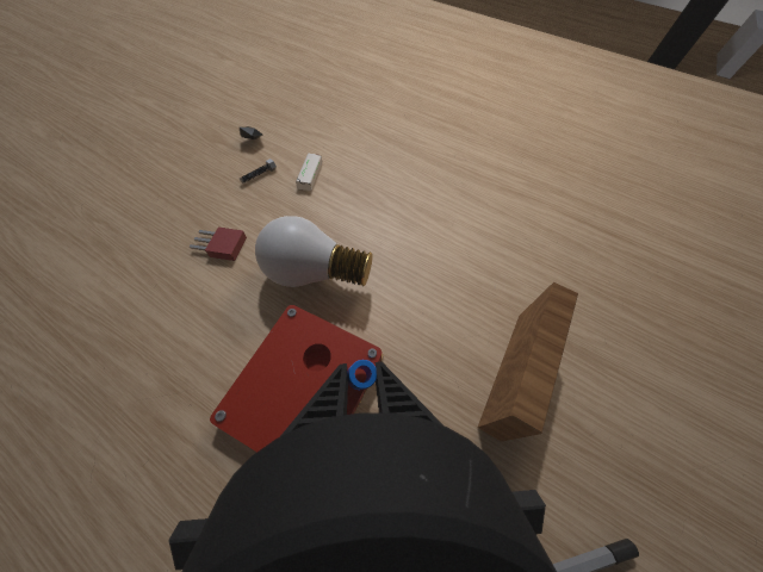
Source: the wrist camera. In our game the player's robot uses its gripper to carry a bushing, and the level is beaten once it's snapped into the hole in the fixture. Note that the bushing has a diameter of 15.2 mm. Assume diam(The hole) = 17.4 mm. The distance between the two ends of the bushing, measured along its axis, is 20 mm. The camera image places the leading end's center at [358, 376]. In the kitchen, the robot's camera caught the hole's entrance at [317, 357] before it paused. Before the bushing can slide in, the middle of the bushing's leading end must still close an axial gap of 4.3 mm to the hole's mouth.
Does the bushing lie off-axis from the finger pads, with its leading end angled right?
No

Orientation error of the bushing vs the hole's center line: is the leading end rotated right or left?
Left

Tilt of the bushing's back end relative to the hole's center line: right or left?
Right

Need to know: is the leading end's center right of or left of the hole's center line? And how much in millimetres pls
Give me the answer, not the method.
26.8 mm right

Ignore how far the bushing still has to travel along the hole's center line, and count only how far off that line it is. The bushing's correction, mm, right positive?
-26.8 mm

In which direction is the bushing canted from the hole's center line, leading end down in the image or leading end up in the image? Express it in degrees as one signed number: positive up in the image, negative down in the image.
6

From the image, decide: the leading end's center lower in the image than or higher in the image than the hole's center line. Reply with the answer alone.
Lower
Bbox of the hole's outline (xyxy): [302, 343, 330, 371]
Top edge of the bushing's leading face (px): [359, 363]
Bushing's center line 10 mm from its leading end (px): [361, 375]
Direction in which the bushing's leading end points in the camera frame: [-0.19, 0.35, 0.92]
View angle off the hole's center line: 17°
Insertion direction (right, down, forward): [-0.02, 0.46, 0.89]
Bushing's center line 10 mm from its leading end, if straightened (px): [358, 373]
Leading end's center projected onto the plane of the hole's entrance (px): [359, 377]
